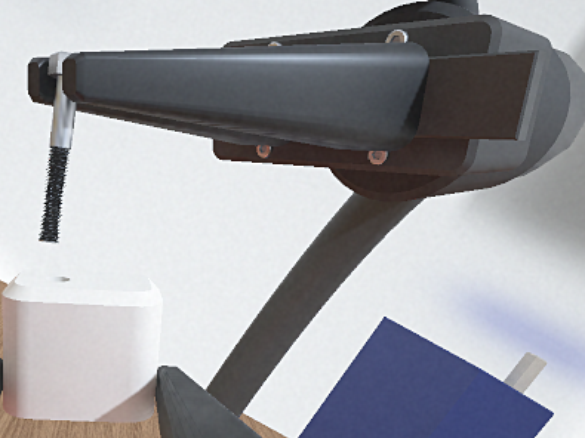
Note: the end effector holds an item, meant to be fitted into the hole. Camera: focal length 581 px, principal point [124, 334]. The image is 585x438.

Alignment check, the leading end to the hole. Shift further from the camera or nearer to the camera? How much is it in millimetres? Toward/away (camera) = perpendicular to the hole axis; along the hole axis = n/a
Further, 2.9 mm
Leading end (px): [48, 241]
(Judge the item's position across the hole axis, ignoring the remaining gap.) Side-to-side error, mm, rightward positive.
-1.9 mm
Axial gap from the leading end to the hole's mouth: 7.5 mm
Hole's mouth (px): [57, 279]
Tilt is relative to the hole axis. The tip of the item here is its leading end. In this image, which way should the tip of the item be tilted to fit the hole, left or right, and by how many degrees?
Right, 6 degrees
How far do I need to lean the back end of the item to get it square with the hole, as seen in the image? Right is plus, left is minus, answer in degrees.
-6°
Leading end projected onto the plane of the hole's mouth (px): [47, 282]
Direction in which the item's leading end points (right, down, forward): [-0.15, 0.97, 0.21]
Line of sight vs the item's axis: 86 degrees
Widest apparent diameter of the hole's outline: 25 px
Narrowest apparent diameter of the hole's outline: 5 px
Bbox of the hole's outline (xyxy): [45, 276, 70, 281]
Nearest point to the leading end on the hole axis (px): [58, 239]
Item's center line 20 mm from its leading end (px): [62, 127]
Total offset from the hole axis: 3.5 mm
